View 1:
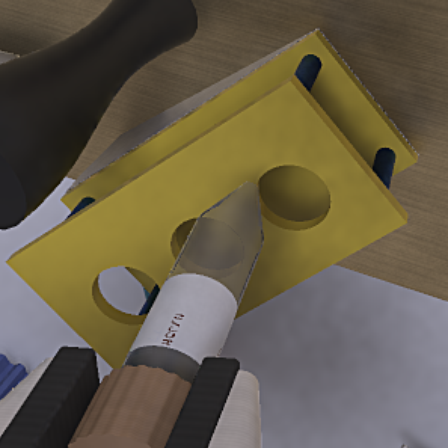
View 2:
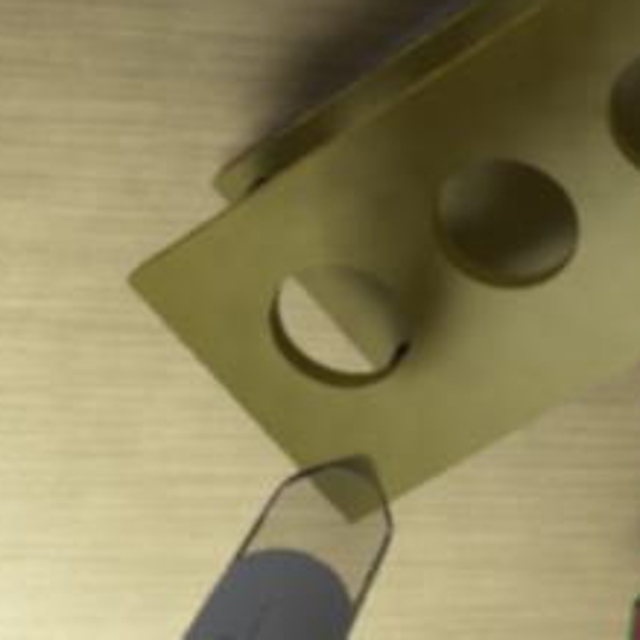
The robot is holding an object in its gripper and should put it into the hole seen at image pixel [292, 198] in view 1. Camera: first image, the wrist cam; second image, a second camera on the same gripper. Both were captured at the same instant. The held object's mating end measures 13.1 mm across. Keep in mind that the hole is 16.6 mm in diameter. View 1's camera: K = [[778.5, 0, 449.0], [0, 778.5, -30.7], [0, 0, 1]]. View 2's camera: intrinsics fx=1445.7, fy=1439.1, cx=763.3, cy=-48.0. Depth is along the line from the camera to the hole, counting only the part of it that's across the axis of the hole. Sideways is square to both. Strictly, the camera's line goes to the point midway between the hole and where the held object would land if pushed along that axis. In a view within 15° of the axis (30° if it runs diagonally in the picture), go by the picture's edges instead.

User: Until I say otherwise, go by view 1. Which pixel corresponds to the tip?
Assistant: (250, 188)
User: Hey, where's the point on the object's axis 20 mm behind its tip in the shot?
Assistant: (213, 269)
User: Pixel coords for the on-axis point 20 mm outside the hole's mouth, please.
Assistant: (267, 261)
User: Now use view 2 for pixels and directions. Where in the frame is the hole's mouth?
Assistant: (340, 327)
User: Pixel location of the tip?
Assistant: (360, 466)
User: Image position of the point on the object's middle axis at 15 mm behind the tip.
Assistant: (319, 543)
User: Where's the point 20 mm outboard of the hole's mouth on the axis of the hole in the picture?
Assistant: (275, 438)
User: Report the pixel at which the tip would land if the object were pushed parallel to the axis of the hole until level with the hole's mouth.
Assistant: (390, 403)
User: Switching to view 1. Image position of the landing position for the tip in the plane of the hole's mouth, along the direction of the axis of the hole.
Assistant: (265, 156)
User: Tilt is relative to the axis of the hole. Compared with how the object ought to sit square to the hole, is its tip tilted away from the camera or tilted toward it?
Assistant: Toward it
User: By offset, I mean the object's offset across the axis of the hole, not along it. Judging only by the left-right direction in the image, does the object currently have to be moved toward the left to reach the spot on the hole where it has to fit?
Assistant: No
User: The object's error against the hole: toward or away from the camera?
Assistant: Toward
